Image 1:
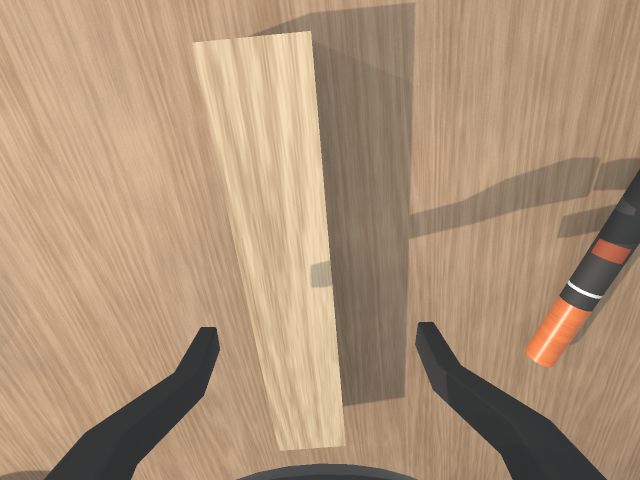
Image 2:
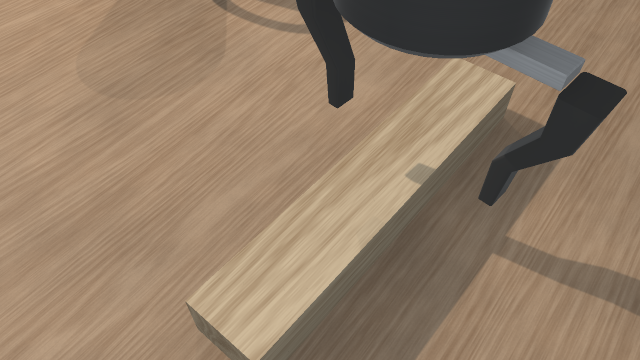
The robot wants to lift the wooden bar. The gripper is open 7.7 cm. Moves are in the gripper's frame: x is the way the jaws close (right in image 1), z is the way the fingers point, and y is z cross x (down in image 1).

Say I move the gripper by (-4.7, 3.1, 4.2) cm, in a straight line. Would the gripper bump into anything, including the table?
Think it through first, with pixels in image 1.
Path of the gripper's tip: (317, 336) to (229, 330)
Height above the table: 5.5 cm to 1.2 cm
After 4.7 cm, a finger hits the wooden bar at (332, 320).
Answer: Yes.

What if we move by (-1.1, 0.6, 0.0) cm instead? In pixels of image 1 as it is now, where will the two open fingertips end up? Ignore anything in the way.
(193, 351) and (387, 346)

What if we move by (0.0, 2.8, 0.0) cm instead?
(227, 391) and (409, 386)

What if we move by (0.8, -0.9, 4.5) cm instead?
(255, 262) and (410, 259)

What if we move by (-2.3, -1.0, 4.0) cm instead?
(187, 266) and (347, 263)
